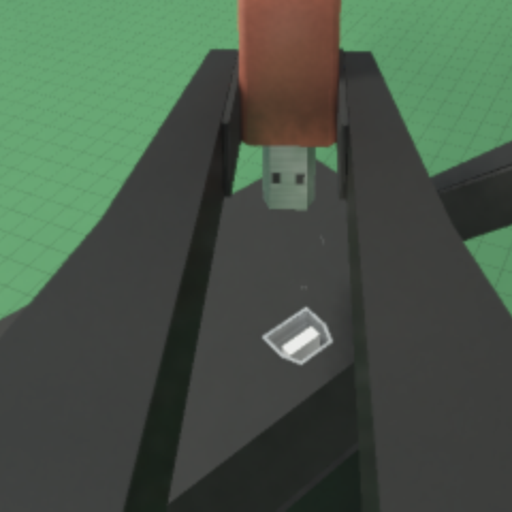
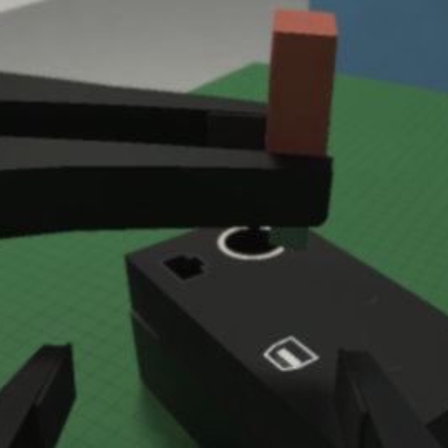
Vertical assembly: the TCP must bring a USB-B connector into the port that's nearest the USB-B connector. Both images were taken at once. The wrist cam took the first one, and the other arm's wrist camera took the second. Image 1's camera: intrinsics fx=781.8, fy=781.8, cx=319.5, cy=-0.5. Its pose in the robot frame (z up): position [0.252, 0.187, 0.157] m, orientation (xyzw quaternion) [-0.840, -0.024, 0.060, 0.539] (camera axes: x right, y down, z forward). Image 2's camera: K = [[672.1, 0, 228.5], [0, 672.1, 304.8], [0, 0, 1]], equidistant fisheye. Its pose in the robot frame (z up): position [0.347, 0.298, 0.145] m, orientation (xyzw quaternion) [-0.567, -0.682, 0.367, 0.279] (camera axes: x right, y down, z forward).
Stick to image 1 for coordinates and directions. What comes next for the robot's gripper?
Swing the USB-B connector's top 6 degrees left and 3 degrees to the near side, pivoting on its tip. Twist it 39 degrees counterclockwise, as seen from its top. Move the USB-B connector 0.7 mm left and 0.8 mm to the far side. Then slide it straight in.
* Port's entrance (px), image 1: (300, 337)
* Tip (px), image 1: (289, 196)
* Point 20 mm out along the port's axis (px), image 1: (290, 247)
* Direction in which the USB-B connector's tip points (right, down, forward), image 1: [-0.02, 0.94, 0.35]
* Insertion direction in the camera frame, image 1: [0.07, 0.91, 0.41]
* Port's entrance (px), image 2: (289, 354)
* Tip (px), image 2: (287, 237)
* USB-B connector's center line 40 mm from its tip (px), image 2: (303, 45)
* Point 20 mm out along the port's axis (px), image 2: (290, 280)
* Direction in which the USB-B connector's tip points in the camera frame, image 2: [-0.02, 0.76, 0.65]
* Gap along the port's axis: 30.7 mm
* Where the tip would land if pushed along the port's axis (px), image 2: (285, 357)
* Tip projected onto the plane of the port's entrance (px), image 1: (305, 340)
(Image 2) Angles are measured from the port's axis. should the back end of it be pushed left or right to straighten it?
left
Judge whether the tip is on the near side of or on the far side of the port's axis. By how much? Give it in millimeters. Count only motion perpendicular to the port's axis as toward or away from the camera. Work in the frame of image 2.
Near side, 0.8 mm
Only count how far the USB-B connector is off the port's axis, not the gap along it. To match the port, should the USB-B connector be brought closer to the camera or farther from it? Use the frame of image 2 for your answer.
Farther
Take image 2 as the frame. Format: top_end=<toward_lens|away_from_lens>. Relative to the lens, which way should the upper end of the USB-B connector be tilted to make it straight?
top_end=away_from_lens
